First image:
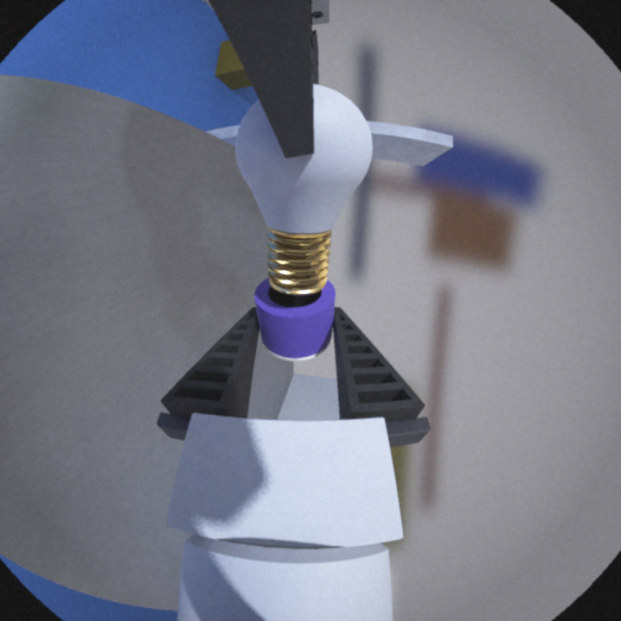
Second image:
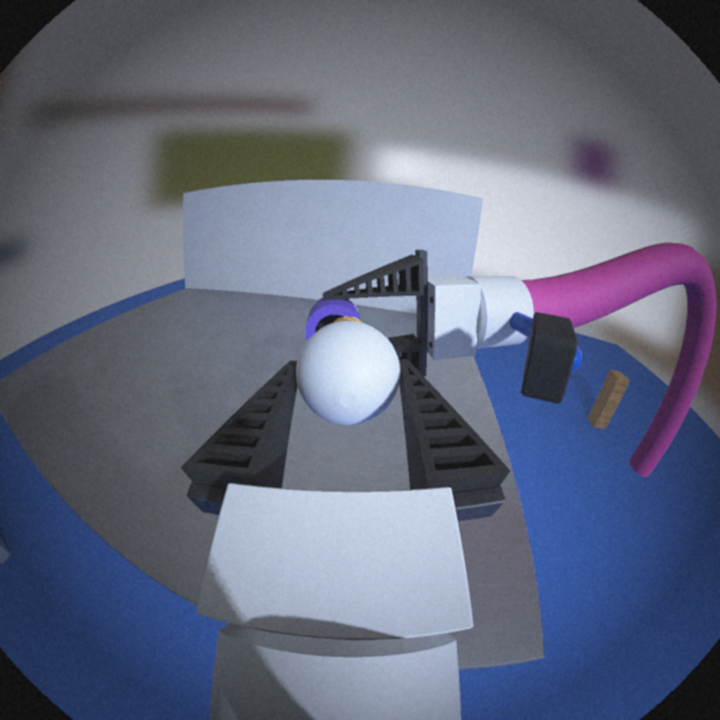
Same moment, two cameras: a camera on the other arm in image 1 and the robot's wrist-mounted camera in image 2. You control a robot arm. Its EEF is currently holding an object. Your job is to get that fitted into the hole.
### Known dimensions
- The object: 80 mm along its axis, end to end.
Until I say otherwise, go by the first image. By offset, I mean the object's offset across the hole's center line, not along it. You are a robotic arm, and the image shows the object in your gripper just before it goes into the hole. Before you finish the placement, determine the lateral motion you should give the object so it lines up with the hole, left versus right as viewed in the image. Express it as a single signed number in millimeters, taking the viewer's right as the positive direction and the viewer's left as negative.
-1.5 mm

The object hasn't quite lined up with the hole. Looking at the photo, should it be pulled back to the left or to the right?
It should be pulled back to the left.

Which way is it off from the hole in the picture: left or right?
Right

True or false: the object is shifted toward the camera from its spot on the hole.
True

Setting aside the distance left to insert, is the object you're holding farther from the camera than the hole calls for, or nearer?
Nearer

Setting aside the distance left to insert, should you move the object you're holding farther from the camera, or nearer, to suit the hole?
Farther

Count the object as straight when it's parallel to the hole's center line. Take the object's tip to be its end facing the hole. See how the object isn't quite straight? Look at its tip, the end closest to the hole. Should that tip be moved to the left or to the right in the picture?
Right

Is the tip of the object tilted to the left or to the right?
The tip is tilted to the left.

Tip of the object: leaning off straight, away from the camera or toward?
Toward

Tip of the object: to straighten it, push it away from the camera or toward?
Away
